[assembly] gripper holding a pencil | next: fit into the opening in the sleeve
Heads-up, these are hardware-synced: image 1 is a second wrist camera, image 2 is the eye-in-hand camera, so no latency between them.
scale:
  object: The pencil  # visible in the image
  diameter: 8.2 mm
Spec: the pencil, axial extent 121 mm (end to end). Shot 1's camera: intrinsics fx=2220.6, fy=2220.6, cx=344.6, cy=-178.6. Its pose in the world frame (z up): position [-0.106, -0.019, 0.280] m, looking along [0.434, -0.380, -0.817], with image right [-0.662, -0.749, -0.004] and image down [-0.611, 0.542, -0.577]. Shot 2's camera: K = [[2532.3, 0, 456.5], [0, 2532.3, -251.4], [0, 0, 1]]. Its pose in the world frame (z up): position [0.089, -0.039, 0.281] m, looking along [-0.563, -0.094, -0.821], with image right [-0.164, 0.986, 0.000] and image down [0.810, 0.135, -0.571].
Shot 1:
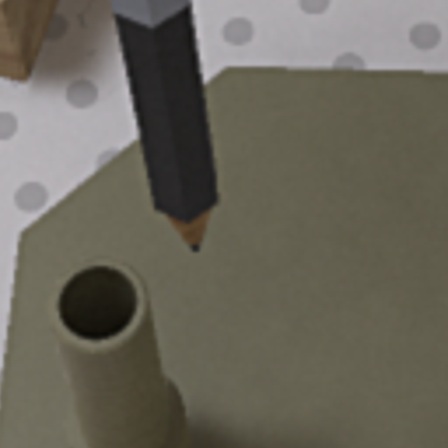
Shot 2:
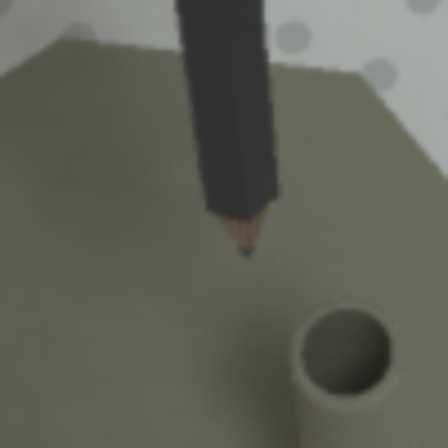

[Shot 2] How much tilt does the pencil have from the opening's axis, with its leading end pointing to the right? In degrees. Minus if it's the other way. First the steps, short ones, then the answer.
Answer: Leading end at [247, 254]
50 mm back along its center line: [220, 17]
If it were straight, that would be at [207, 18]
The difference has a component of 12.5 px to the right
At about 11.67 px/mm, that's 12.5 / 11.67 = 1.1 mm
Its tail end leans asin(1.1 / 50) = 1° that way, so its leading end points to the left
So: -1
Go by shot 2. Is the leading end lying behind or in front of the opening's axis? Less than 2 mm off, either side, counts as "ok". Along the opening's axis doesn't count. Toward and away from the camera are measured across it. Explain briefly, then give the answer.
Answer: Shot 2: leading end at [247, 254], opening at [346, 352]
Shot 1: leading end at [195, 249], opening at [97, 303]
Let g be the gap along the axis, d the offset away from shot 2's camera, and s the offset to the right in shot 2
s ≈ -8.8 mm
In shot 2 it looks 10.8 mm out along the axis: 0.37 g + 0.93 d + 0.04 s = 10.8
In shot 1 it looks 3.1 mm out along the axis: 0.4 g - 0.66 d - 0.64 s = 3.1
Solving: g = 8.1 mm, d = 8.8 mm
So: behind
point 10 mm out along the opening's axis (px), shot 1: [89, 268]
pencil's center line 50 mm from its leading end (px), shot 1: [159, 45]
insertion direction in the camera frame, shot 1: [0.00, 0.58, 0.82]
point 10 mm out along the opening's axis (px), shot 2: [343, 314]
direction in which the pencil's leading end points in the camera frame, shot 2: [-0.02, 0.57, 0.82]
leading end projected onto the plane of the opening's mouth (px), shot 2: [252, 285]
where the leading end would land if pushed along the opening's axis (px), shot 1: [199, 277]
